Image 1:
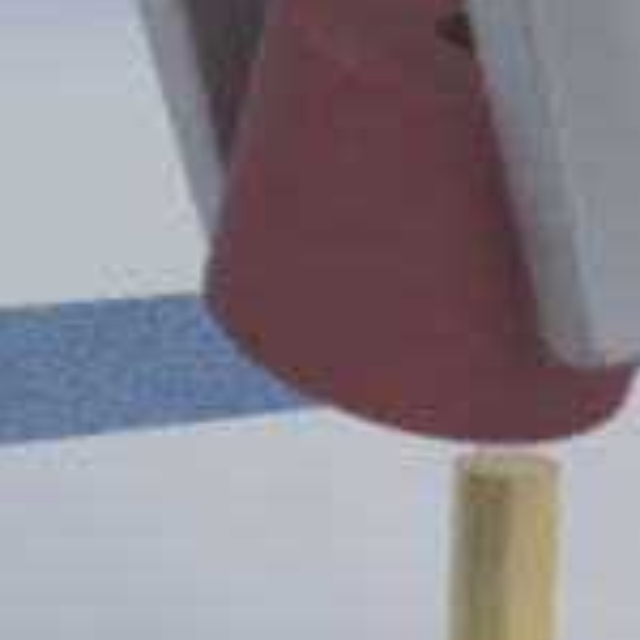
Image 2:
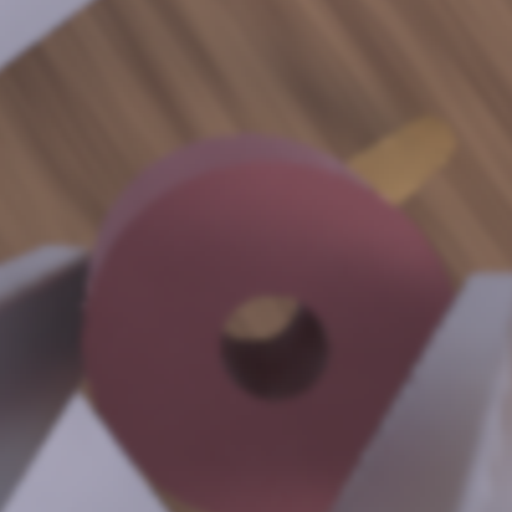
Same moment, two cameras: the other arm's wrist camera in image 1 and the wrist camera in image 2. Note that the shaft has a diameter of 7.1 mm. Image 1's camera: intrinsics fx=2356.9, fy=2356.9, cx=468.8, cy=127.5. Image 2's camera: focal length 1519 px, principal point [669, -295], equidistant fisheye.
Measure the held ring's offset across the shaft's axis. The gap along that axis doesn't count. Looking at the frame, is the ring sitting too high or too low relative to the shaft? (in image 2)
Too low

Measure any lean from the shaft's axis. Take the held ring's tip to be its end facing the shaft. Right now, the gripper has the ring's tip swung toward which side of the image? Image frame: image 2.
Left

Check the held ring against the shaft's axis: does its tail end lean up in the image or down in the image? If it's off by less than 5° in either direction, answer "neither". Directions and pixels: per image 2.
neither

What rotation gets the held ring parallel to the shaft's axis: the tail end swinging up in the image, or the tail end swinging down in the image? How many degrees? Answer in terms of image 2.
1° down
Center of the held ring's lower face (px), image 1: [417, 329]
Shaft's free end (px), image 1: [506, 462]
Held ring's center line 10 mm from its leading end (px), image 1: [456, 193]
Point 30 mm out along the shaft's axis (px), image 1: [523, 7]
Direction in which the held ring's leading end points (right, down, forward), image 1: [-0.26, 0.90, 0.36]
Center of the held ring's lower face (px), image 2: [251, 294]
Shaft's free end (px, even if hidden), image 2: [315, 227]
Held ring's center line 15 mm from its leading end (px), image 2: [267, 332]
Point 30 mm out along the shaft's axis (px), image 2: [223, 296]
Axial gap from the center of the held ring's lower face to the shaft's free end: 8.6 mm
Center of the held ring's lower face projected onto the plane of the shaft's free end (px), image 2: [276, 274]
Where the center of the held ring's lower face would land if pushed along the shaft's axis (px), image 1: [413, 458]

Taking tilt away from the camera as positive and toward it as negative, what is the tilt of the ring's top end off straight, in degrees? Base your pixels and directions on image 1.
-16°

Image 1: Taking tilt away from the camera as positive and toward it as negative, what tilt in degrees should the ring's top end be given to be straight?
+16°
